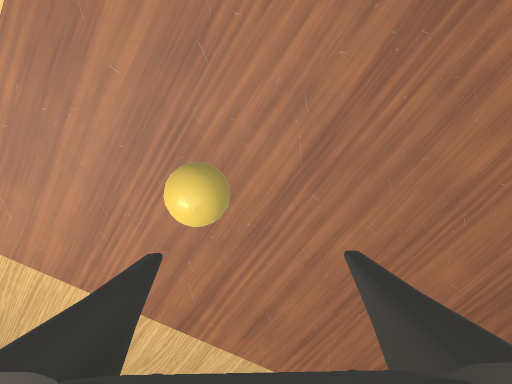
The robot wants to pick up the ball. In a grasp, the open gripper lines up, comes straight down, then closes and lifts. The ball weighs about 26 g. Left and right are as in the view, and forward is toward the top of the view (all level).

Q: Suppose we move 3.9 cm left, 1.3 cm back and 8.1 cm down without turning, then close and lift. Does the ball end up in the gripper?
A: Yes.

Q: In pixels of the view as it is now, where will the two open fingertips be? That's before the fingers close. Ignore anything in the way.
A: (143, 201) and (251, 200)

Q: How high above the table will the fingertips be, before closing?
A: 1.5 cm
